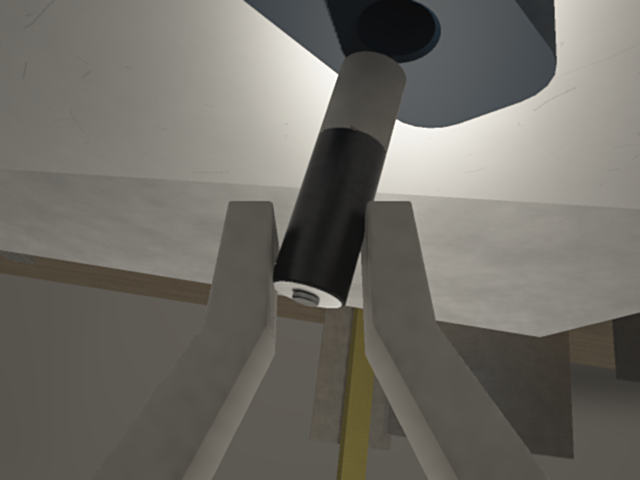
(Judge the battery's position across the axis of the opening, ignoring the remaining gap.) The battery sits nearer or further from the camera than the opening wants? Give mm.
Further, 7.8 mm.

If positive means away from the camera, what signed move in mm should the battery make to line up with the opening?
-7.8 mm

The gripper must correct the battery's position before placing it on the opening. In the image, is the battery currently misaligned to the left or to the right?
To the left

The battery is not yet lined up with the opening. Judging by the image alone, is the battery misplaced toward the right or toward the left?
Toward the left

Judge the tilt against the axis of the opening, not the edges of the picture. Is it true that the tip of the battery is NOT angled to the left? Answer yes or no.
yes
